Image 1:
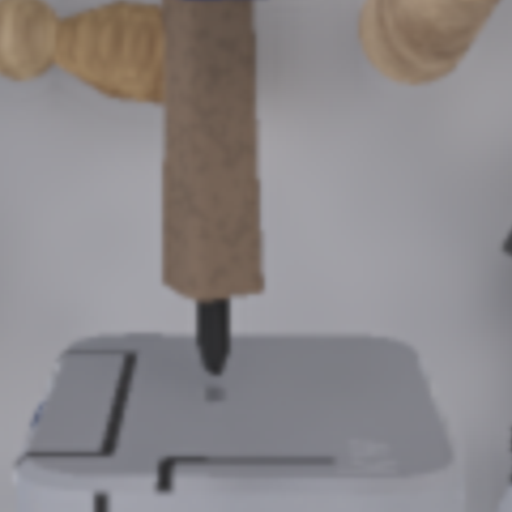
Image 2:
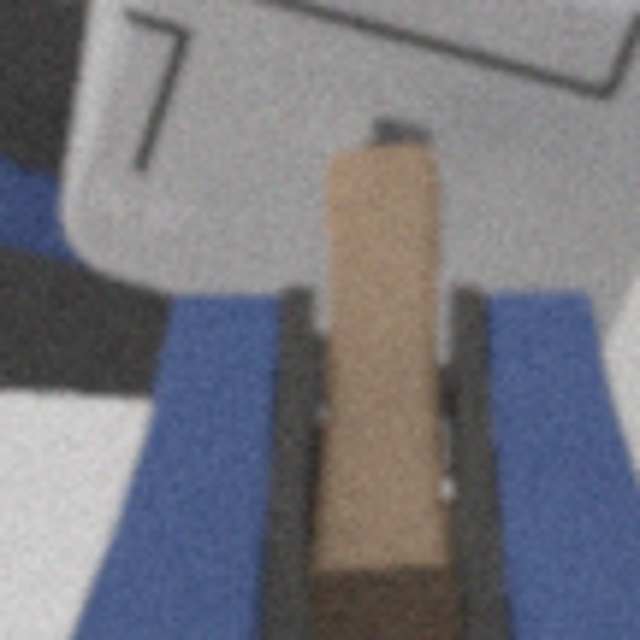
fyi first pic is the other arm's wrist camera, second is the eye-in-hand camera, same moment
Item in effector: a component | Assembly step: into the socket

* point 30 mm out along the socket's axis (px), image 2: (426, 363)
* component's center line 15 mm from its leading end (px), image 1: (210, 186)
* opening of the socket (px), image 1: (213, 394)
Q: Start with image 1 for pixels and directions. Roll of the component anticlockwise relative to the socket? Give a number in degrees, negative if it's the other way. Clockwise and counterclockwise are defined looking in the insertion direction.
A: +24
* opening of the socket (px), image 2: (403, 132)
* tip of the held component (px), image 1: (213, 372)
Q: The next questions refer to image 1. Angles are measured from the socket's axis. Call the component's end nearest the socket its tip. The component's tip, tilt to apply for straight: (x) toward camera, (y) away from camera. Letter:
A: x
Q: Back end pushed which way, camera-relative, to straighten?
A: Away from the camera.
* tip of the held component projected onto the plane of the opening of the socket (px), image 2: (382, 127)
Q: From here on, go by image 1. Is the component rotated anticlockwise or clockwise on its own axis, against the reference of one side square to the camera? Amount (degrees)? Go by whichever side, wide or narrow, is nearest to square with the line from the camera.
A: Can't tell exactly from this view: probably between 15 deg anticlockwise and 51 deg anticlockwise. I'd look again from closer, or from another side.
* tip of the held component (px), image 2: (383, 142)
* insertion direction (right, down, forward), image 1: [0.00, 0.96, 0.29]
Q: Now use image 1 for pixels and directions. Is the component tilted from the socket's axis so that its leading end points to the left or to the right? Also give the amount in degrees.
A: 1 deg right
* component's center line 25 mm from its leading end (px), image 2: (384, 324)
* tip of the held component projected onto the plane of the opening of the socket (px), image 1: (213, 399)
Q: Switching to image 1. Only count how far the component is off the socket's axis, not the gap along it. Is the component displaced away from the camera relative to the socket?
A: No
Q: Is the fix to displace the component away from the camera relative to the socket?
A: Yes
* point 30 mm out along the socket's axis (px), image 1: (213, 16)
